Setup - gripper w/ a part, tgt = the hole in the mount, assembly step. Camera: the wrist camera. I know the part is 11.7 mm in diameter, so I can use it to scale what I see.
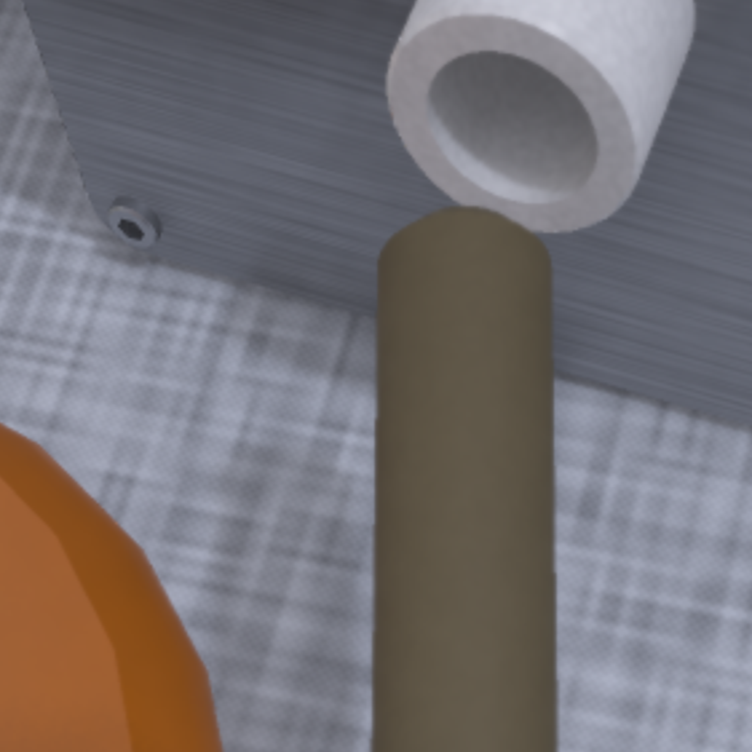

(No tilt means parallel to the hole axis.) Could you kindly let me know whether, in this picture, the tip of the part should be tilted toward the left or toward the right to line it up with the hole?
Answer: The tip should be tilted toward the right.

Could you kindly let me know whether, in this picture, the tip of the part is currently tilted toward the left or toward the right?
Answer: The tip is tilted toward the left.
